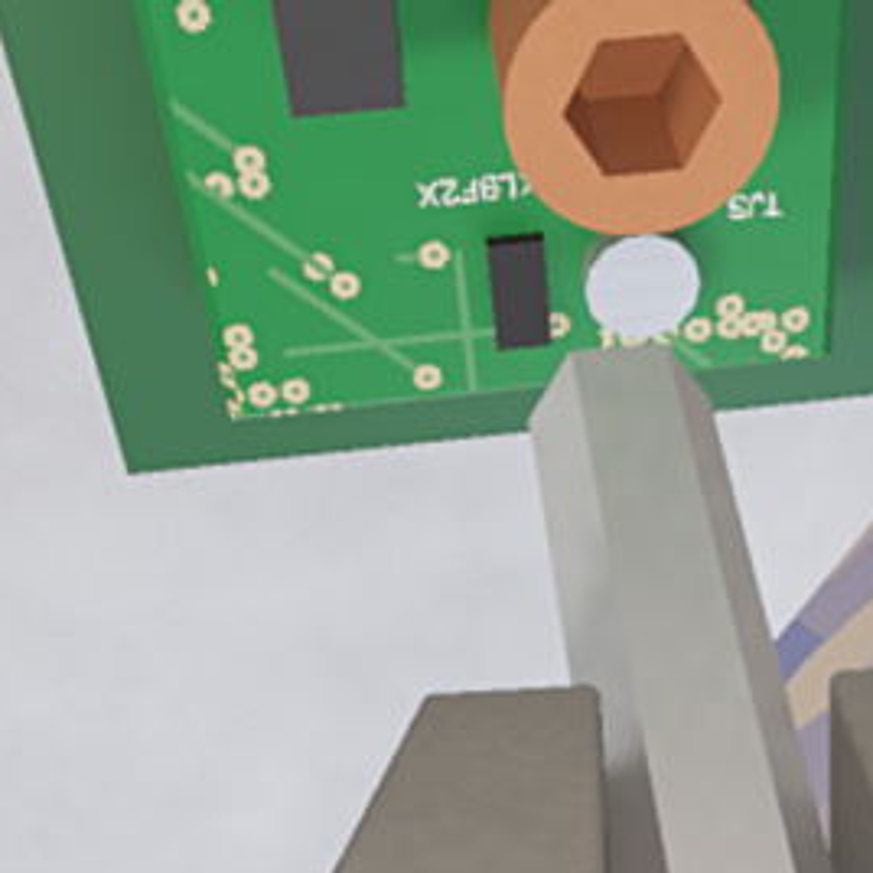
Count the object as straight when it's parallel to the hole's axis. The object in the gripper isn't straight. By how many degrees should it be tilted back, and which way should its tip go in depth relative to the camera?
6.3°, tip away from the camera

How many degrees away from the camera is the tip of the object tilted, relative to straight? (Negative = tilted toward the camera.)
-6.3°

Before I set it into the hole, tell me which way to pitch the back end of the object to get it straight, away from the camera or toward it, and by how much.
Toward the camera by 6.3°

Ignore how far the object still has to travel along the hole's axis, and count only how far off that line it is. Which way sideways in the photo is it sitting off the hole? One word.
left

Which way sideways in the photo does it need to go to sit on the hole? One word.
right

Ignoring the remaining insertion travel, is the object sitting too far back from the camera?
Yes.

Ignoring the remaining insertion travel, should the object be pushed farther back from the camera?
No.
